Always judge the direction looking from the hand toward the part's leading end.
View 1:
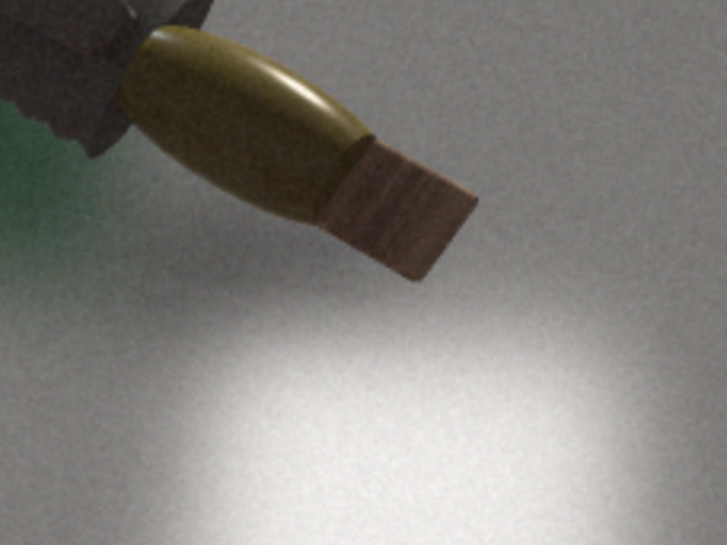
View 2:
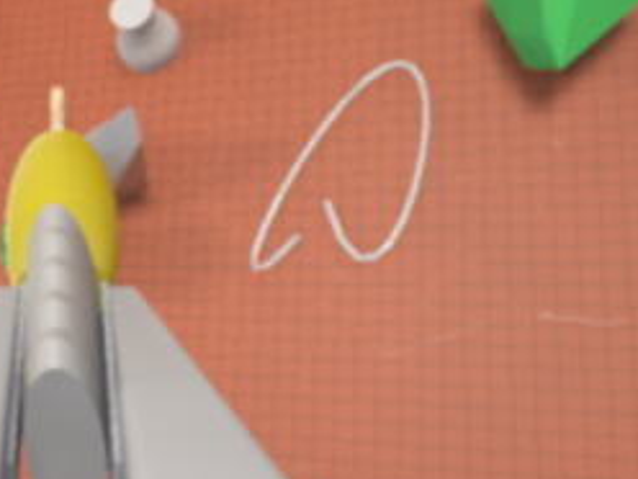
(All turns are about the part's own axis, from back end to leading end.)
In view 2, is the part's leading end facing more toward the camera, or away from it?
Away
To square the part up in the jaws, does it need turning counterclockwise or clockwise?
Clockwise
